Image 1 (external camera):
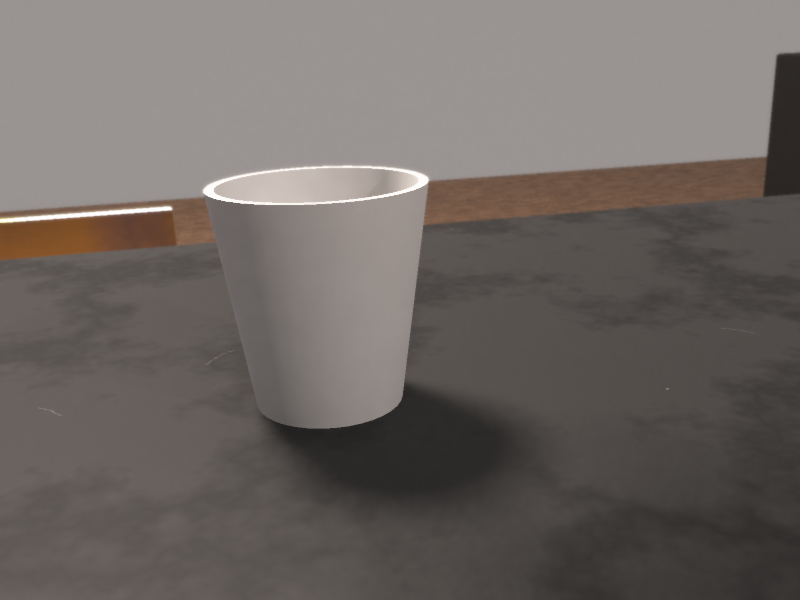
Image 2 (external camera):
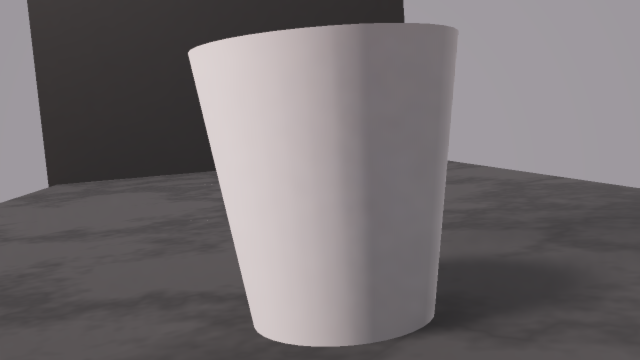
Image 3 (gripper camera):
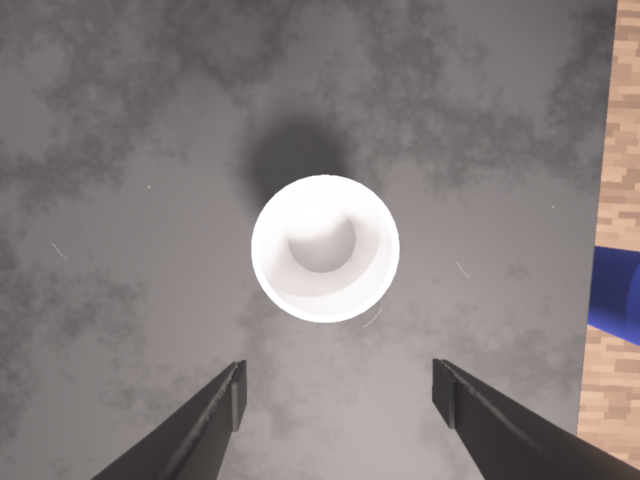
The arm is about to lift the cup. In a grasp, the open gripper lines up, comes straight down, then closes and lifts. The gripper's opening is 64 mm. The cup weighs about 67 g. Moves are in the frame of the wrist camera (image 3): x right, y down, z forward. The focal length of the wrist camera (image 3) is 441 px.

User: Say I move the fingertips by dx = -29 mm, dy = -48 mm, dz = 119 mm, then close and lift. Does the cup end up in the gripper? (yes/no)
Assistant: yes

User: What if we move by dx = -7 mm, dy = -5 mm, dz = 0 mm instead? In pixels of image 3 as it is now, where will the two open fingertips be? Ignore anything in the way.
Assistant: (226, 365) and (411, 364)

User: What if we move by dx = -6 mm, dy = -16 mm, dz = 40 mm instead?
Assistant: (247, 314) and (394, 313)
